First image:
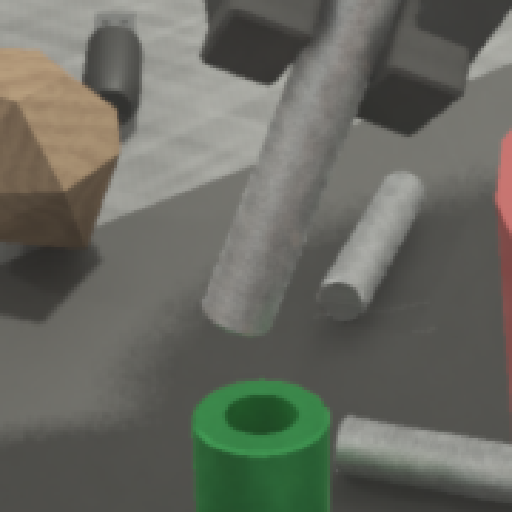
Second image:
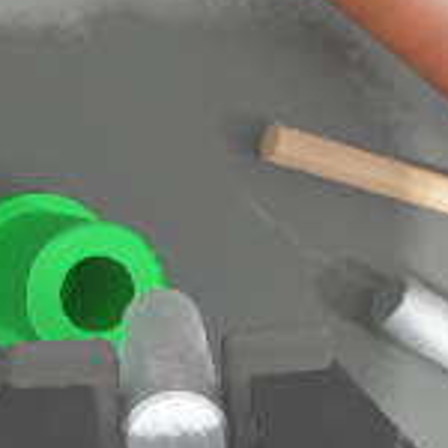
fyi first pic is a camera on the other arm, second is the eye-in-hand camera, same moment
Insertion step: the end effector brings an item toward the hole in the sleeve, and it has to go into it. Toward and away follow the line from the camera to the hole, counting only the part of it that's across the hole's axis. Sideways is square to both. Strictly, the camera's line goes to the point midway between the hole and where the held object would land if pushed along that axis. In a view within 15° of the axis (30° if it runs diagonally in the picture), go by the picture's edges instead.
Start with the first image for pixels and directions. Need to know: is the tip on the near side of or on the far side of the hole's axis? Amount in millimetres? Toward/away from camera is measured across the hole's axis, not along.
far side, 2 mm
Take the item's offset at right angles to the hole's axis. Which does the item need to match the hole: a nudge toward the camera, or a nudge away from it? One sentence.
It needs a nudge toward the camera.
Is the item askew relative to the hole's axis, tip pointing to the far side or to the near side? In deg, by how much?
near side, 3°
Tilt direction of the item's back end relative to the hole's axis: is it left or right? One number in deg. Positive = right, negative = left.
20
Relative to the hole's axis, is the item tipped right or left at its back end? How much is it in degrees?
right, 20°
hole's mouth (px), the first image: (261, 414)
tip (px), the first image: (235, 319)
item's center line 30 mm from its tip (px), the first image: (333, 65)
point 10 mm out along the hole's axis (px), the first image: (259, 335)
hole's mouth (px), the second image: (97, 294)
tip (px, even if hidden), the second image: (161, 325)
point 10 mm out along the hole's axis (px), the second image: (132, 305)
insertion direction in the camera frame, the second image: [-0.38, 0.16, 0.91]
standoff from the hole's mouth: 11 mm
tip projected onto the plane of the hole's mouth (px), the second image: (123, 312)
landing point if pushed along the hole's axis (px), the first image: (237, 404)
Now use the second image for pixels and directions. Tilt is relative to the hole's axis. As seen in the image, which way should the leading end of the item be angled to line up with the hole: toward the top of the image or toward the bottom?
bottom
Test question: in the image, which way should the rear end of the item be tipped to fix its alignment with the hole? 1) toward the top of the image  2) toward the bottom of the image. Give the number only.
1
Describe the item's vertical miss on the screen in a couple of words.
Too far down
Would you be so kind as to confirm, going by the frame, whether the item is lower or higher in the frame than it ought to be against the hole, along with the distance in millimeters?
Lower, 1 mm
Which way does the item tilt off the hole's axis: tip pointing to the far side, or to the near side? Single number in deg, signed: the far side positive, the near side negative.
18
